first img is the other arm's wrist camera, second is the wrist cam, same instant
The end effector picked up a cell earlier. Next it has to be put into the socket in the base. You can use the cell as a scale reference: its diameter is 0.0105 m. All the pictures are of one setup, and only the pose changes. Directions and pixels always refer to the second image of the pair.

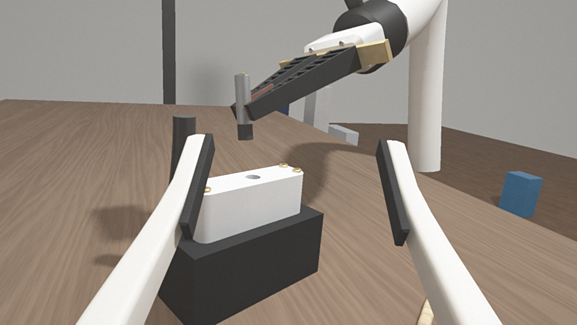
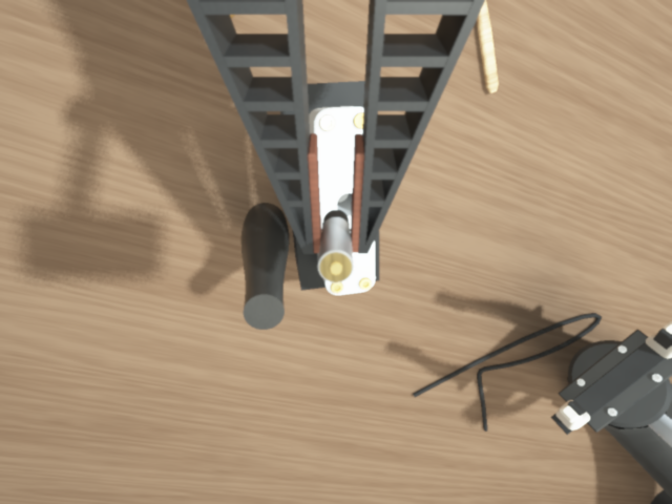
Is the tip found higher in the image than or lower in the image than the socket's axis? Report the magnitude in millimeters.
lower, 0.5 mm
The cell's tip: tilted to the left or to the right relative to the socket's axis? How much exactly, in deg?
right, 10°
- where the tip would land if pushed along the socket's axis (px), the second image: (327, 206)

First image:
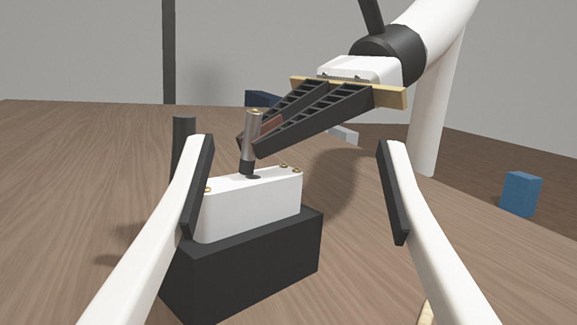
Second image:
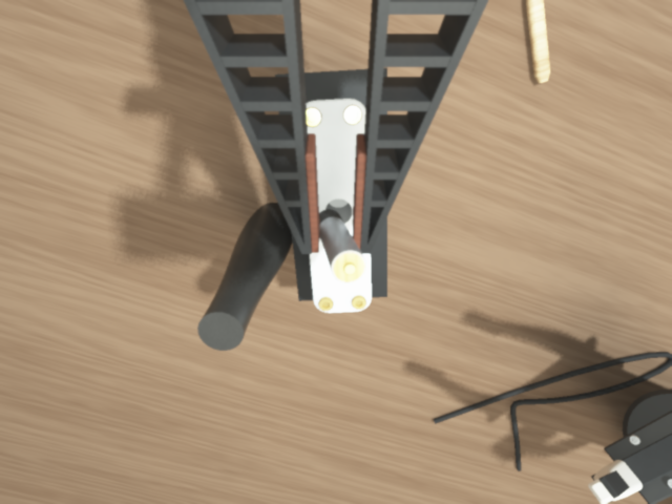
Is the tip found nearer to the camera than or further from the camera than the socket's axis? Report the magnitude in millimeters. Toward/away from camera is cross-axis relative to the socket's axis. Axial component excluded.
further, 3.3 mm
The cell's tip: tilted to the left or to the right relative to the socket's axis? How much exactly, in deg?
left, 9°
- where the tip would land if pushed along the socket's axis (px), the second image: (328, 219)

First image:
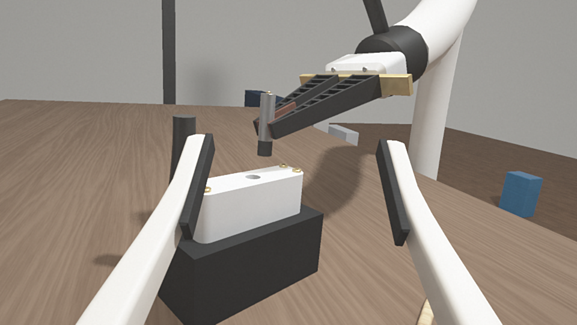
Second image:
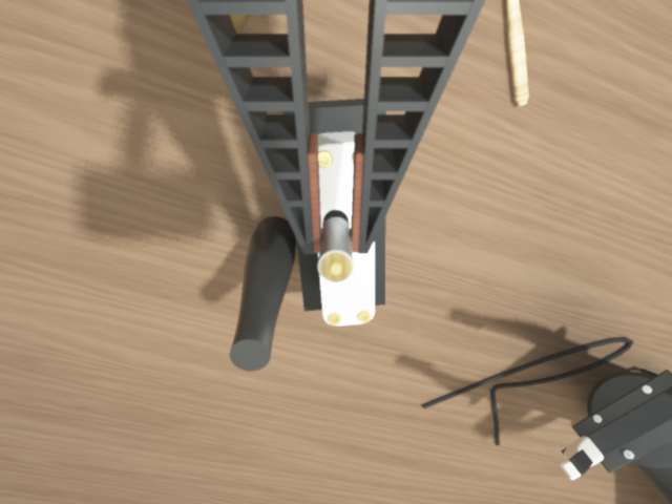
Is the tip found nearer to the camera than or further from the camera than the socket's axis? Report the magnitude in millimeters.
nearer, 14.2 mm
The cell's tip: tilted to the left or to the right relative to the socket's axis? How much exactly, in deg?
right, 3°
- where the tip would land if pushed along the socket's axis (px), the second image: (334, 211)

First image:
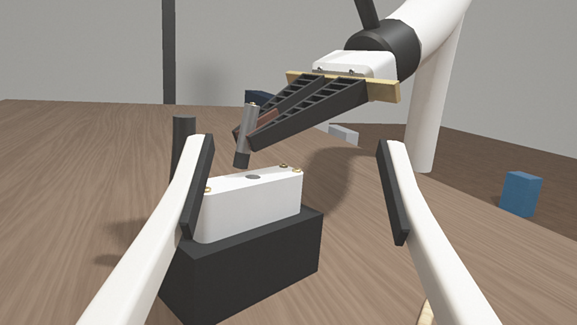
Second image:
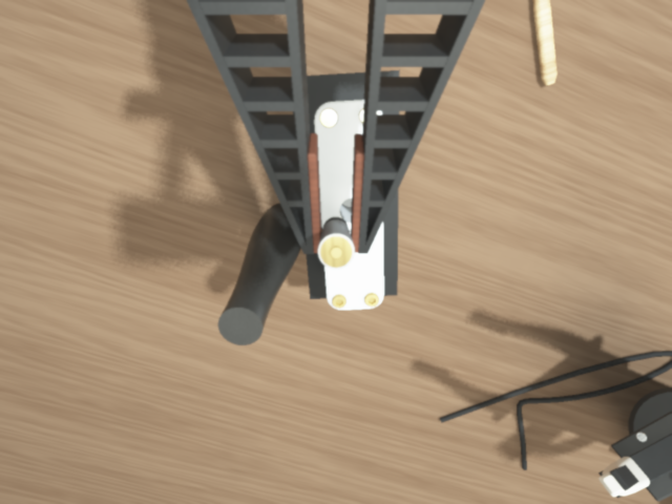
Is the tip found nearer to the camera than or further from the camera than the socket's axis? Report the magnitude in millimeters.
further, 5.7 mm
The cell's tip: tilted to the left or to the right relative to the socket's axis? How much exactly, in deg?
left, 1°
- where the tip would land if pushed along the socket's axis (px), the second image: (335, 225)

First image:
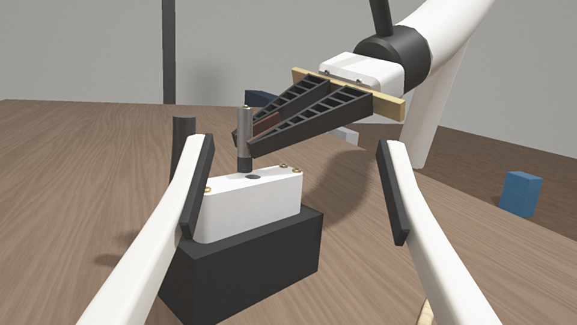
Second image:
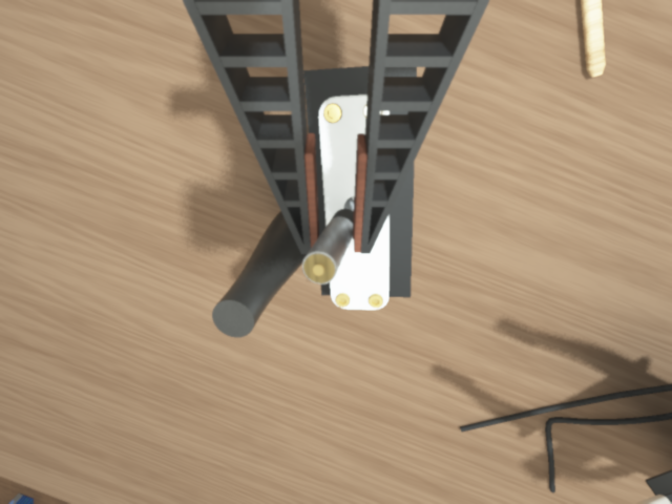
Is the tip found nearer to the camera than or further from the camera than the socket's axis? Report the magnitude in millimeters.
further, 5.3 mm
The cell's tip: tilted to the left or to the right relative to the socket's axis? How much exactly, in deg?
right, 3°
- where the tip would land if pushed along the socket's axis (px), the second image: (346, 218)

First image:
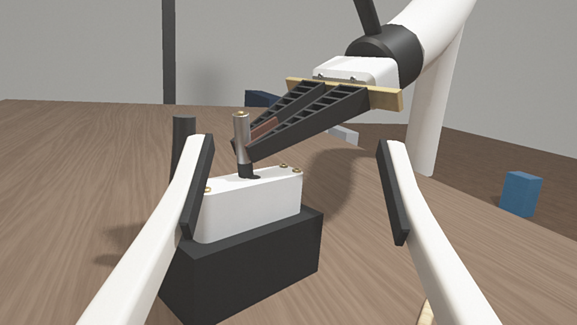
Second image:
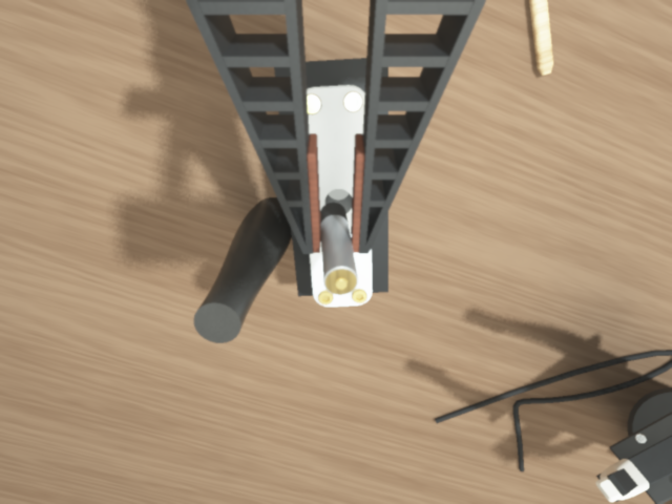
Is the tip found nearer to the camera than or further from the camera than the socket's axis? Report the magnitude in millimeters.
further, 4.3 mm
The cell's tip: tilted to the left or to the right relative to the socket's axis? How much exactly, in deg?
left, 4°
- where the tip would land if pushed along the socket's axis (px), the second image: (332, 213)
